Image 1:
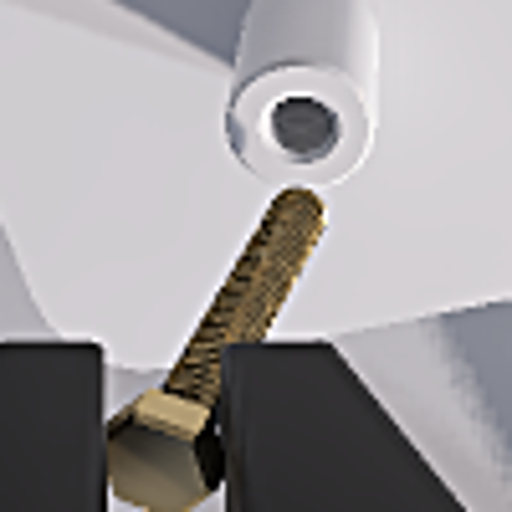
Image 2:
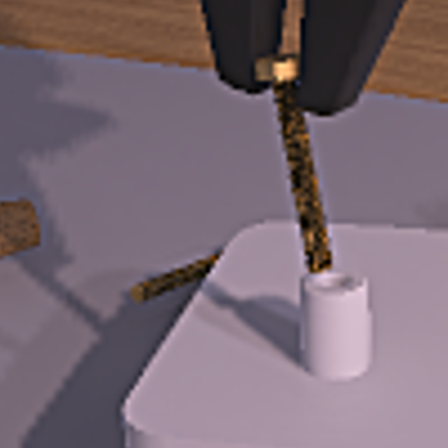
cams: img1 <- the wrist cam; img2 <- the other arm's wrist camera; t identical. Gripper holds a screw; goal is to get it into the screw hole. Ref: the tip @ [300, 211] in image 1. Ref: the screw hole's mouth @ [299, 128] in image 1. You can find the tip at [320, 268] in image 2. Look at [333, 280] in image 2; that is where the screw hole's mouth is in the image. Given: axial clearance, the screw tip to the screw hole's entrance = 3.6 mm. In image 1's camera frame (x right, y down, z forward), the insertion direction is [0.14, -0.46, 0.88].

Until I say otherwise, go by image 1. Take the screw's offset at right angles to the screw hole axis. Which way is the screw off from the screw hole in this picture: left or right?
right
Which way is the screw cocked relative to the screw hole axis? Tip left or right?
Right
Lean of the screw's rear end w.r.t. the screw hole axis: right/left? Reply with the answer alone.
Left
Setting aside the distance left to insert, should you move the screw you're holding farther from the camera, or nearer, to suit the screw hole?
Nearer
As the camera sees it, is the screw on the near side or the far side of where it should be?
the far side
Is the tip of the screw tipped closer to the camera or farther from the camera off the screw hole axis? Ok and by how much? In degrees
1.1° farther
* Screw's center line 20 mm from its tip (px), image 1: [212, 366]
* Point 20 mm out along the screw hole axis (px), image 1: [281, 287]
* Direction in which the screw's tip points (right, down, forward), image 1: [0.34, -0.41, 0.85]
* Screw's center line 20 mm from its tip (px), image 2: [294, 133]
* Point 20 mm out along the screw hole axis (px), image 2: [331, 150]
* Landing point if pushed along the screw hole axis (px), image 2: [321, 291]
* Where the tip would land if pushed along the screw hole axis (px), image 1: [303, 184]
